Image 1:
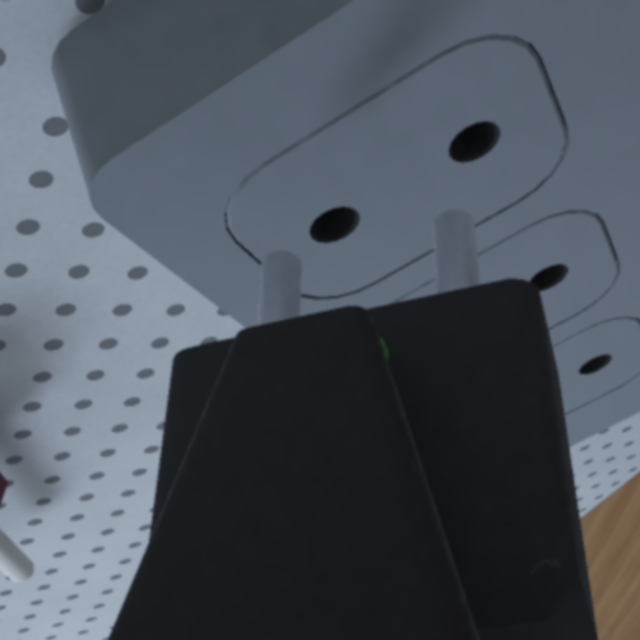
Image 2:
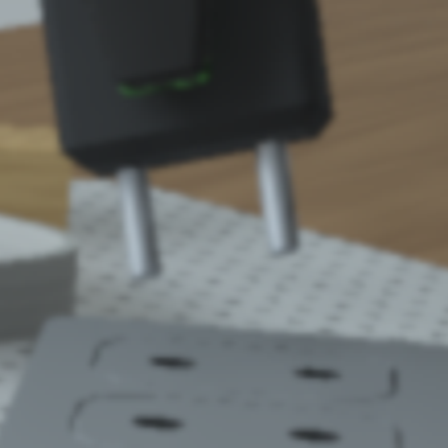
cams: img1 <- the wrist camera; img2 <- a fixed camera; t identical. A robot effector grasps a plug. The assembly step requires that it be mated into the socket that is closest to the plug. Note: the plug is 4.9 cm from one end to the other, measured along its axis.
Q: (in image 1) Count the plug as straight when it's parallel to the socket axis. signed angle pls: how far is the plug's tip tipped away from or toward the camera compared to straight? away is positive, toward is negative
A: +15°
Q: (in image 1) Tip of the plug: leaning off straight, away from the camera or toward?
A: Away
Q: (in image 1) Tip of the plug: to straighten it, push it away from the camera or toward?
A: Toward
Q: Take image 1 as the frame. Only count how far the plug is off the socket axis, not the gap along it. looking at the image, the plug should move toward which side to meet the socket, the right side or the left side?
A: the right side
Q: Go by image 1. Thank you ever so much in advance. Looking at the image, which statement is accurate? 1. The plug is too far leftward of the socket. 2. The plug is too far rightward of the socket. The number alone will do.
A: 1
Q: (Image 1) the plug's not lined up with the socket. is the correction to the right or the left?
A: to the right
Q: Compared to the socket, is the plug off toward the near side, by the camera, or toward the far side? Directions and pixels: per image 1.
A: Toward the near side, 9.2 mm.
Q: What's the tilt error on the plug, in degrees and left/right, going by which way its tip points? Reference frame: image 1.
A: 15° right
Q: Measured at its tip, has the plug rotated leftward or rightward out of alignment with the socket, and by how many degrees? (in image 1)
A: Rightward, 15°
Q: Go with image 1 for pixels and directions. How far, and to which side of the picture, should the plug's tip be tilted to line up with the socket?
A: 15° to the left
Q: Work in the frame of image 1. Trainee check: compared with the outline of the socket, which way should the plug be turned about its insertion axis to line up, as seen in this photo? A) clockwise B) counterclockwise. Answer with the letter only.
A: B
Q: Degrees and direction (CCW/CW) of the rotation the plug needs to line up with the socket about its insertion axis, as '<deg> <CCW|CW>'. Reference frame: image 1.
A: 9 CCW
